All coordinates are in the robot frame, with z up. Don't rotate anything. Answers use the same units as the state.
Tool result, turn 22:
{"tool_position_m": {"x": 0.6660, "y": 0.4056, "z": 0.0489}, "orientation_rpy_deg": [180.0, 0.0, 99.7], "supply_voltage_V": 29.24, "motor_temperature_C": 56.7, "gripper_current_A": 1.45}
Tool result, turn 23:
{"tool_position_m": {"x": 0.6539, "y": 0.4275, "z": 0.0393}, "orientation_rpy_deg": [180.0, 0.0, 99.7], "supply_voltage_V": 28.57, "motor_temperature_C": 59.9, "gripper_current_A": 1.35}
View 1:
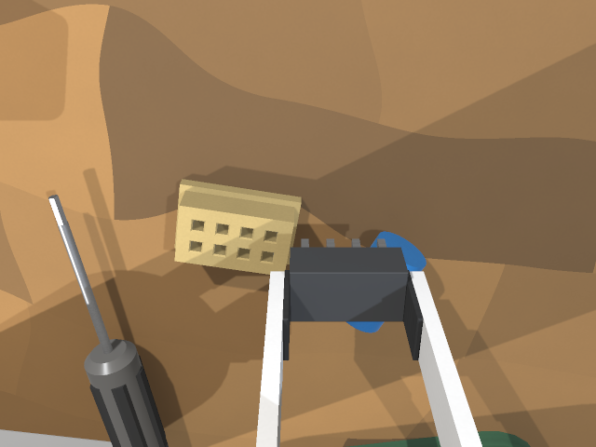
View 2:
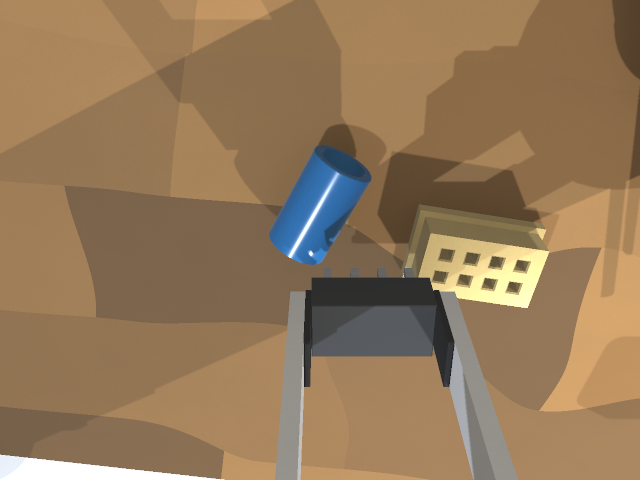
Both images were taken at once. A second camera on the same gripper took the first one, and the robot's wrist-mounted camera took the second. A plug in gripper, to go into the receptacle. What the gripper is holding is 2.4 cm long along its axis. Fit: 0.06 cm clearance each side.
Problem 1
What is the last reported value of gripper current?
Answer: 1.35 A
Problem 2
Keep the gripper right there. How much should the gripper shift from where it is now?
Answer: {"x": 0.0000, "y": 0.0000, "z": 0.0000}
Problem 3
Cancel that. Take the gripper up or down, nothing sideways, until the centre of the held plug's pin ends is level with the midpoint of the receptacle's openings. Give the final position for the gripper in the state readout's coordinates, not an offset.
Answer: {"x": 0.6539, "y": 0.4275, "z": 0.0328}
